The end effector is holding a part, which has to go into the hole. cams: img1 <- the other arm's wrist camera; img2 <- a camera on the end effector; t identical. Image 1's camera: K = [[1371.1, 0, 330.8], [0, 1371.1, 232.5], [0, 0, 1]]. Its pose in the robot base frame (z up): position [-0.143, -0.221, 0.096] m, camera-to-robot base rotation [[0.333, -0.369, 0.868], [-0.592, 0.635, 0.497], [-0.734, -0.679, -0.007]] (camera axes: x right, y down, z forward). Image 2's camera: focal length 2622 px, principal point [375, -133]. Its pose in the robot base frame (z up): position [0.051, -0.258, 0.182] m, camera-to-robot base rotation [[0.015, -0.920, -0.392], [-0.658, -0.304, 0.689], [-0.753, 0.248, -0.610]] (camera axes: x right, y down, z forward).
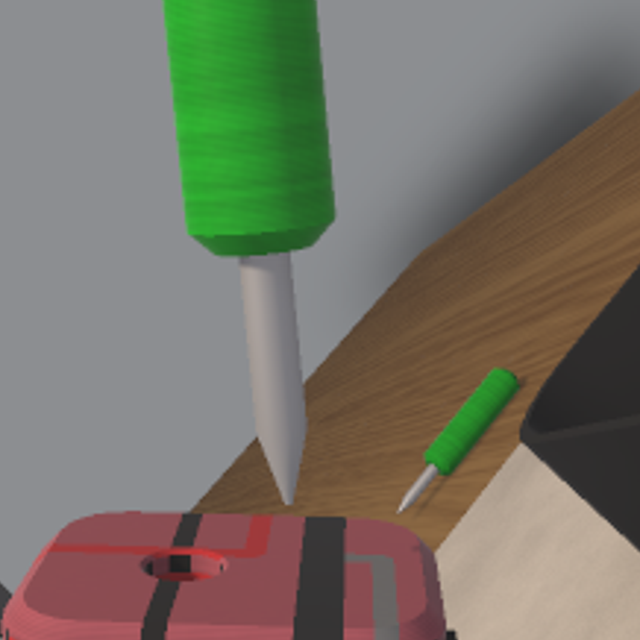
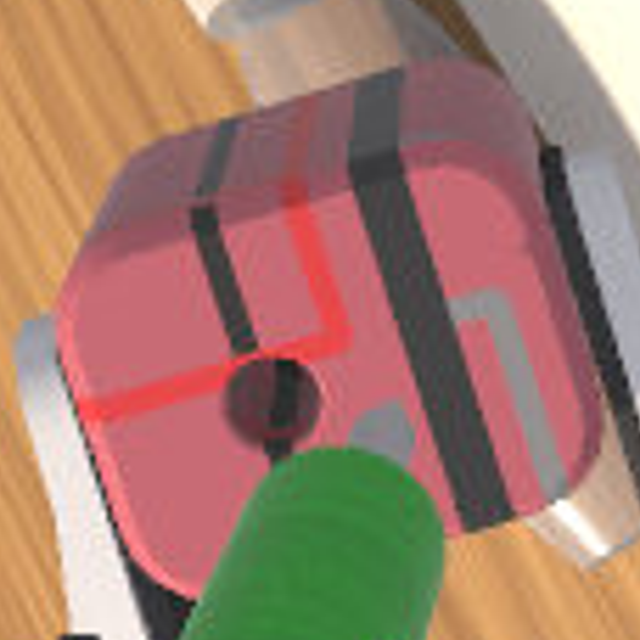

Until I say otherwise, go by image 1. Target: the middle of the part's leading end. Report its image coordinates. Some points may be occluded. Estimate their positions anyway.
[288, 503]
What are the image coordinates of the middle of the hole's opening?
[183, 564]
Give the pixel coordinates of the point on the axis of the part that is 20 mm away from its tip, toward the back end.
[265, 269]
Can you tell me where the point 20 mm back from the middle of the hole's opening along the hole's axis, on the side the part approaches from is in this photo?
[186, 334]
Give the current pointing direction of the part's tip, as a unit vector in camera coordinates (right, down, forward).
[0.09, 0.99, 0.11]
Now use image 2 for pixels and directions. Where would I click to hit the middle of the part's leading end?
[396, 403]
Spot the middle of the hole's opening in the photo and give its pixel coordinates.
[273, 403]
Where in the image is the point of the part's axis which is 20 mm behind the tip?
[351, 521]
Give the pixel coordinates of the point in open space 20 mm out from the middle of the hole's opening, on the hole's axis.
[253, 512]
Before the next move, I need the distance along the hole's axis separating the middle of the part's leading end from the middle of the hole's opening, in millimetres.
6
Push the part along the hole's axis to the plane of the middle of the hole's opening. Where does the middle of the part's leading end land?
[397, 375]
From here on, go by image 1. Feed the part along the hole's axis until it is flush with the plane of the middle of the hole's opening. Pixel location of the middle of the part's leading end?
[287, 569]
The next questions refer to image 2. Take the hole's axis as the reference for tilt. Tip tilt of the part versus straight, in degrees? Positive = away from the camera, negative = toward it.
-2°
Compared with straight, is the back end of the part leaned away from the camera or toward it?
Away from the camera
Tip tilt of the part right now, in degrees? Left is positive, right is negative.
-7°
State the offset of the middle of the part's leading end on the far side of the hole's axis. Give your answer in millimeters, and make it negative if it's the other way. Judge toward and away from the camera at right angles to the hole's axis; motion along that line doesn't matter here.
-3
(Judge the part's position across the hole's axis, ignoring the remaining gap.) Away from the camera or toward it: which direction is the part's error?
Toward the camera.
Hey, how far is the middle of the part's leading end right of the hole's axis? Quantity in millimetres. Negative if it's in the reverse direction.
8
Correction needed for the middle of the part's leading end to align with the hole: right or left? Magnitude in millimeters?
8 mm left
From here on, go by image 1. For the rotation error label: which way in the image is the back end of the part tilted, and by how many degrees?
Left, 7°
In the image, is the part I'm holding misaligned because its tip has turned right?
Yes
